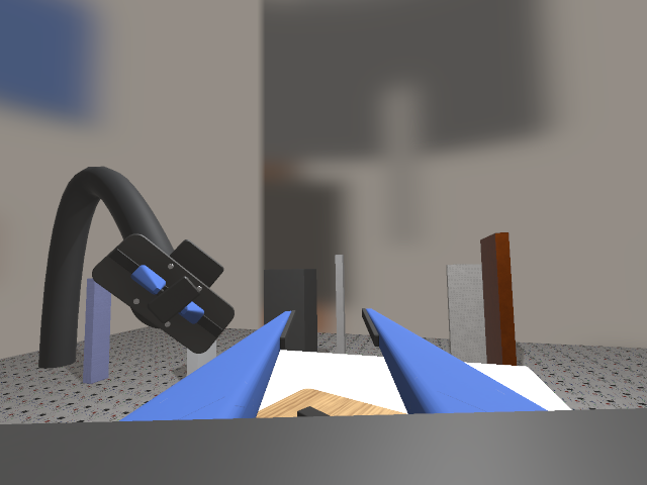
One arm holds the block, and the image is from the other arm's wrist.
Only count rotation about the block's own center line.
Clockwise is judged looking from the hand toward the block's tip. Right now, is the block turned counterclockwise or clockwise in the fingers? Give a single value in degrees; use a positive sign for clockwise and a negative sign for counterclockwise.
-9

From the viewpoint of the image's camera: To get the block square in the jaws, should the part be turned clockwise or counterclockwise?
Counterclockwise

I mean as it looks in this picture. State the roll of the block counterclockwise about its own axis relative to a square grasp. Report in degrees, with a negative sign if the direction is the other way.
-9
